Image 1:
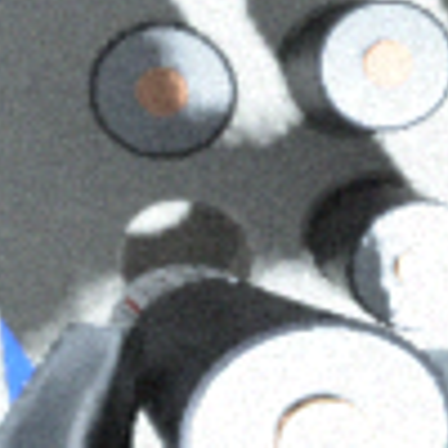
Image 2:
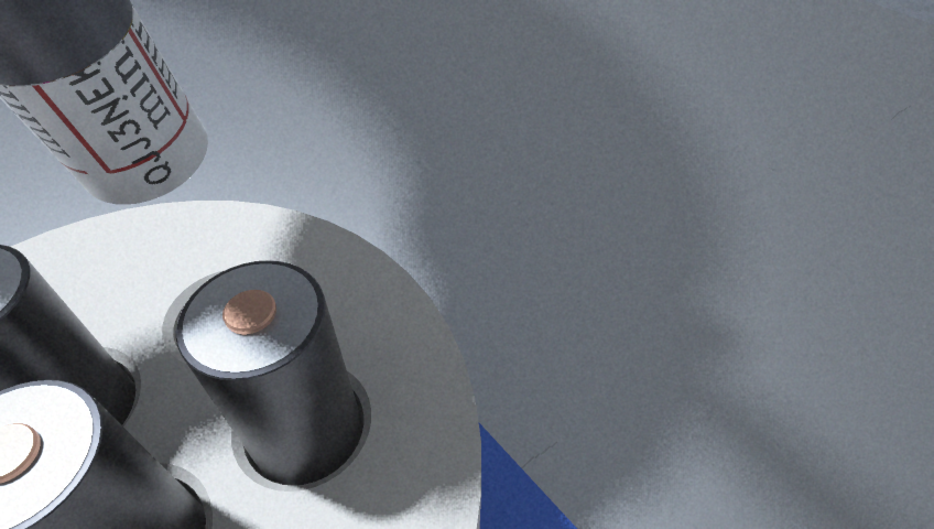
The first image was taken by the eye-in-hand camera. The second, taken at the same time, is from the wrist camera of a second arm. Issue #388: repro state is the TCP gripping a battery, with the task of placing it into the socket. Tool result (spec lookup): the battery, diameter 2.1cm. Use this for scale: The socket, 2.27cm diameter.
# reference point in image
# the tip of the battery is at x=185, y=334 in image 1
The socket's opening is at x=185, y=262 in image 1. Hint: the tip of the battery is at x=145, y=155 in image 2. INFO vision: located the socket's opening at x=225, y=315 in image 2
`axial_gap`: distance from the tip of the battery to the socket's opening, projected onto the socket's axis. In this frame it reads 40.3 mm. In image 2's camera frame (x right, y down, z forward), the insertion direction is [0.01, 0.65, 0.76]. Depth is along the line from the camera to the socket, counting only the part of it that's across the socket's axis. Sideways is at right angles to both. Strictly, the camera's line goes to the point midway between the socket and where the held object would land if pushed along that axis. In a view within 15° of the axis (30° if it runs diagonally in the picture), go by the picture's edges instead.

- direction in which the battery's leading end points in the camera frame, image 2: [0.05, 0.52, 0.85]
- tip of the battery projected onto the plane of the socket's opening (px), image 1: x=181, y=284
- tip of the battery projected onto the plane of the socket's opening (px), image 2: x=221, y=300
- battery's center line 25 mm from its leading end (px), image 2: x=50, y=27
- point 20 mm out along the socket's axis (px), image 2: x=192, y=253
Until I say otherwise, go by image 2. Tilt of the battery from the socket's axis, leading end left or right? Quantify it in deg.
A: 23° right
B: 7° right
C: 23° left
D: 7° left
B
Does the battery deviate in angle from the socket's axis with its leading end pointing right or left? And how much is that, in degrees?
right, 7°
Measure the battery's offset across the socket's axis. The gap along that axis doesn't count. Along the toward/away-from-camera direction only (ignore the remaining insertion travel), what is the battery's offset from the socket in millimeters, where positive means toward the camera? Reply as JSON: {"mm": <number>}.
{"mm": -4.2}
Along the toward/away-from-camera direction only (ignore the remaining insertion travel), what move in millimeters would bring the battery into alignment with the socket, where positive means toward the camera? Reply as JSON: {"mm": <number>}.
{"mm": 4.2}
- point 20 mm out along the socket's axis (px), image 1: x=187, y=282
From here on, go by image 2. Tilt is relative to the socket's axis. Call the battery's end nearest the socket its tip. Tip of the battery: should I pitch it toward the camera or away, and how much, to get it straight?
Toward, 6°
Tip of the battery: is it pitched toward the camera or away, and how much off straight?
Away, 6°
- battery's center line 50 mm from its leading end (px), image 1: x=265, y=396
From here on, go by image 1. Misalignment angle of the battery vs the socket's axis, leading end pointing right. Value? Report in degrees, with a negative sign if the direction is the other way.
-7
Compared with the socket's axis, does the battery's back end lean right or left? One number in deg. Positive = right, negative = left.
+7
